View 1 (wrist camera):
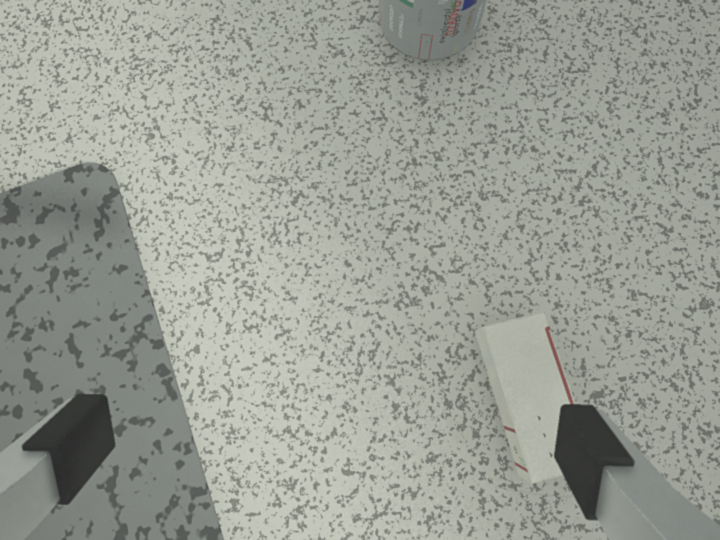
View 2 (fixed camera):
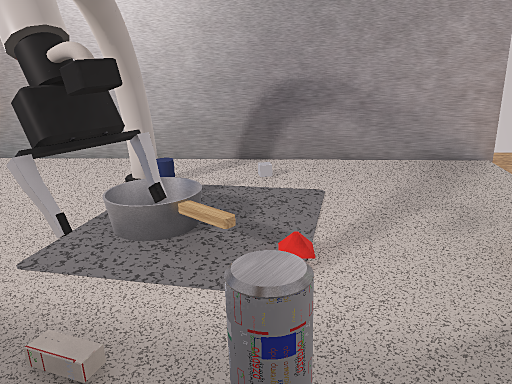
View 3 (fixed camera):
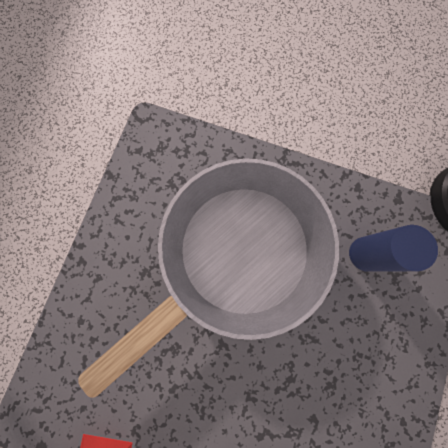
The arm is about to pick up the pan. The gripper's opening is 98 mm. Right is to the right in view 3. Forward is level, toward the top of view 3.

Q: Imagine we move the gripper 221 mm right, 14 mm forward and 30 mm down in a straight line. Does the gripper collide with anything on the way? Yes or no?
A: No
